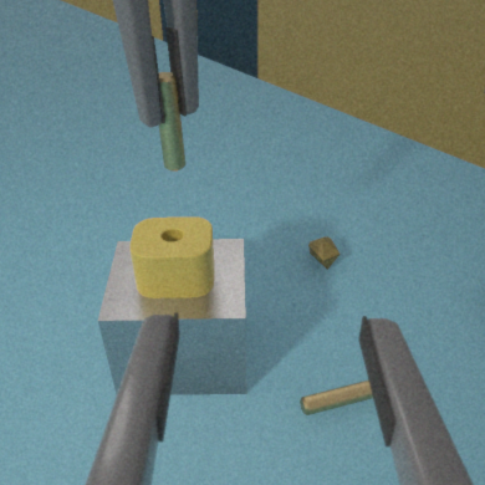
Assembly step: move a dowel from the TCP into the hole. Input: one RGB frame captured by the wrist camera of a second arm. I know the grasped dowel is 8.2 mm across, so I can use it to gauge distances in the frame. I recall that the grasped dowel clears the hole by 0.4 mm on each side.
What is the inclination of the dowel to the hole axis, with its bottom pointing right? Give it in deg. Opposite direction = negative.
1

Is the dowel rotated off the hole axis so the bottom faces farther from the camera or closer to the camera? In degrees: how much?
Closer, 2 degrees

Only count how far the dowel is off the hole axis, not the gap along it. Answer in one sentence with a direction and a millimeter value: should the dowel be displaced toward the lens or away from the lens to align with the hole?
It should be displaced 2.1 mm toward the lens.
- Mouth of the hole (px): (172, 234)
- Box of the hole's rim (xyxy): [161, 228, 183, 241]
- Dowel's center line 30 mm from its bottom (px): (165, 86)
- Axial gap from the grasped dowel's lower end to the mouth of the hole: 28.7 mm
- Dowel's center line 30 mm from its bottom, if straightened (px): (167, 87)
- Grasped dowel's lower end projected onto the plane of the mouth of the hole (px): (181, 230)
